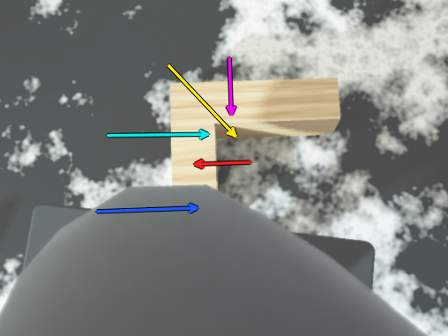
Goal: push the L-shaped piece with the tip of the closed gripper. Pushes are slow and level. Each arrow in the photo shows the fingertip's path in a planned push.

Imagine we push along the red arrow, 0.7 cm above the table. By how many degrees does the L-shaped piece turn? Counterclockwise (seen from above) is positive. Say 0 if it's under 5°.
-12
